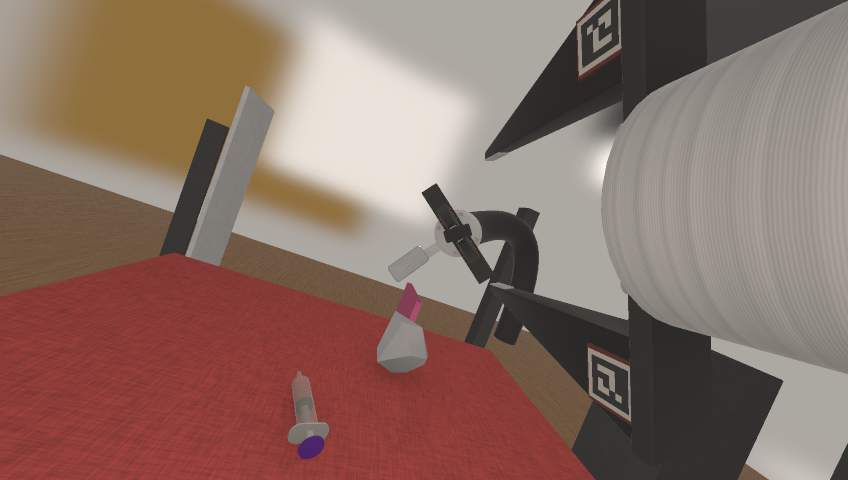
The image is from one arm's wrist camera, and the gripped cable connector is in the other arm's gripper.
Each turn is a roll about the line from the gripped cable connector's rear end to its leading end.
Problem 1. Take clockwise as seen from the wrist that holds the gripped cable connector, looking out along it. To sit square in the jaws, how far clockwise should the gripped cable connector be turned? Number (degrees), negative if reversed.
+15
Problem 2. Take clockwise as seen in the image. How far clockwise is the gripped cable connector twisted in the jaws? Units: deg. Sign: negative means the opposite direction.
+15
